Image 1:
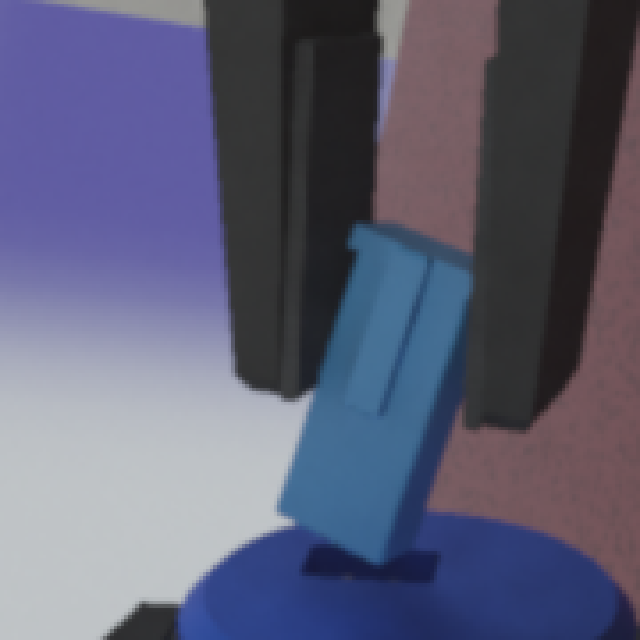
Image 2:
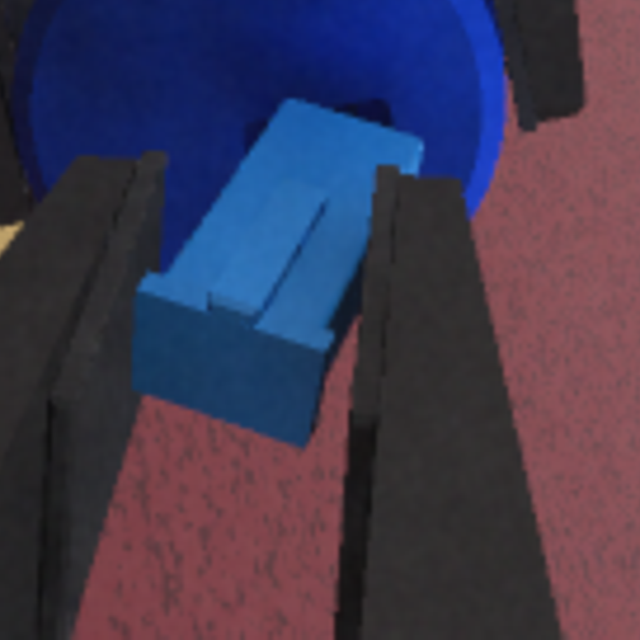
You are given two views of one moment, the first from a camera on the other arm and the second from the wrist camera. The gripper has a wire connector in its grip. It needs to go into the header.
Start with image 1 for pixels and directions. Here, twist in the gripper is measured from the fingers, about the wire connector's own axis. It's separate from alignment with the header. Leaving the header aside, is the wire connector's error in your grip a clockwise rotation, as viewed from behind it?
Yes
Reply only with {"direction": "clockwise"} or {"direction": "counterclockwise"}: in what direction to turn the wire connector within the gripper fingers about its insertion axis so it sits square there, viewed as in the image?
{"direction": "counterclockwise"}
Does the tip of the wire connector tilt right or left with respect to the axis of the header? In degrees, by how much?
14° left
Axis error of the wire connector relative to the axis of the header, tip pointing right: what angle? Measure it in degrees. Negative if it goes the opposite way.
-14
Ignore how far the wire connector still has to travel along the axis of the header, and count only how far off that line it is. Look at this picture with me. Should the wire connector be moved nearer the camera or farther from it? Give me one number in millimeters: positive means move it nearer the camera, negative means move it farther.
-0.8 mm
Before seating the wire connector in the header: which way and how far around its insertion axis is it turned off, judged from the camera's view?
clockwise 22°
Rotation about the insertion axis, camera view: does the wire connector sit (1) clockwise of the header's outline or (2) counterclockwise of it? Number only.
1
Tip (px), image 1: [344, 530]
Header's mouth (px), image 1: [371, 563]
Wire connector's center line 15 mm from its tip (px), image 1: [395, 374]
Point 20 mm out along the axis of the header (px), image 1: [384, 345]
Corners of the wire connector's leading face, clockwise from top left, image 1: [271, 512], [311, 496], [415, 548], [378, 568]
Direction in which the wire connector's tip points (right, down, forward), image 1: [-0.32, 0.94, 0.08]
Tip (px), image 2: [347, 154]
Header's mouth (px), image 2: [322, 153]
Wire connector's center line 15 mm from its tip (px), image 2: [282, 264]
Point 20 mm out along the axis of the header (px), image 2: [301, 292]
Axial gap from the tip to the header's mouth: 3.3 mm
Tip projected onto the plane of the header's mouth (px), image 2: [350, 134]
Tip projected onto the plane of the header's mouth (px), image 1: [342, 566]
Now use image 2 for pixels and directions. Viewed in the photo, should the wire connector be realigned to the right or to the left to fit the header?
Left
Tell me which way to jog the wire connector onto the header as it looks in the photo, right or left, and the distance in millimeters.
Left, 2.0 millimeters
